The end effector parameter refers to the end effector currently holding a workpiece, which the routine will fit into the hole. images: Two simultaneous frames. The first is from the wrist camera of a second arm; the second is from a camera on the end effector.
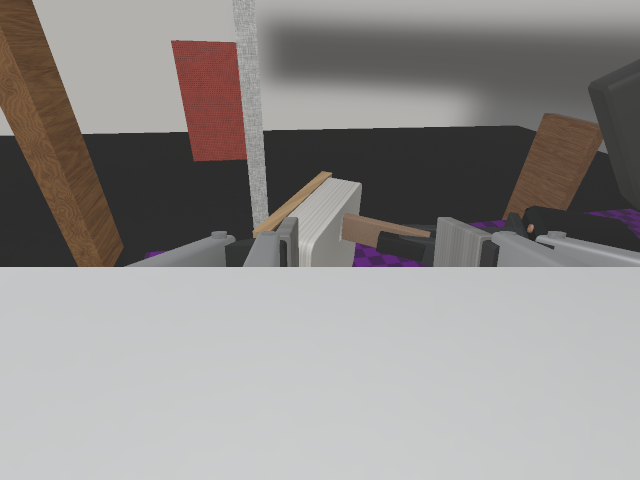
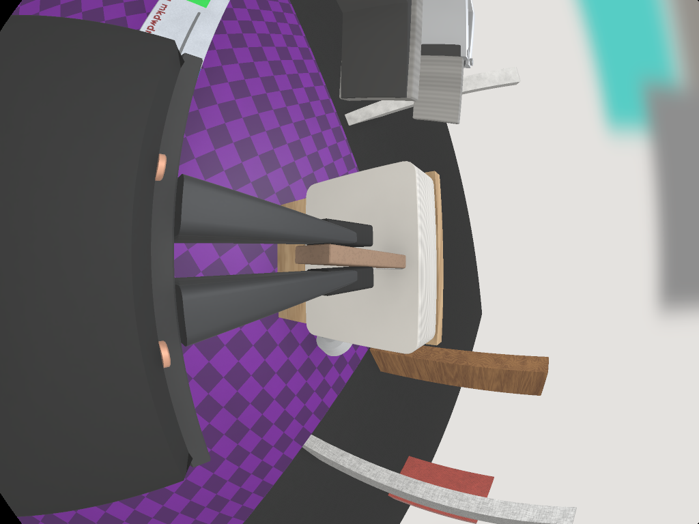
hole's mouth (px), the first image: (341, 228)
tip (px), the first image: (343, 225)
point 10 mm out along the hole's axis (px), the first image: (355, 231)
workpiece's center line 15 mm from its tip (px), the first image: (365, 231)
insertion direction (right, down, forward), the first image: [-0.93, -0.23, 0.30]
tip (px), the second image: (390, 261)
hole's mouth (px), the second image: (387, 262)
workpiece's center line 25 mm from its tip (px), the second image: (361, 259)
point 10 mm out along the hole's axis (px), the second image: (377, 261)
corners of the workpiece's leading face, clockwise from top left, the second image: (375, 255), (406, 255), (405, 268), (375, 267)
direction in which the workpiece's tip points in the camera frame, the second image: [0.59, 0.05, 0.81]
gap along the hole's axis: 1.4 mm
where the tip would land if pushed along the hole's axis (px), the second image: (391, 261)
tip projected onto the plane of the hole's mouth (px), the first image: (341, 225)
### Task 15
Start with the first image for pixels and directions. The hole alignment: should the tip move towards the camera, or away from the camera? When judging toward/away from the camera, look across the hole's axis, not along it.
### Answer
away
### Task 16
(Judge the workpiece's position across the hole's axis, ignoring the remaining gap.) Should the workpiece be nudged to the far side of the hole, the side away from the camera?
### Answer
Yes
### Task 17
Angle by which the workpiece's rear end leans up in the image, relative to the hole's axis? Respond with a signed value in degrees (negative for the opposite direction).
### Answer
-1
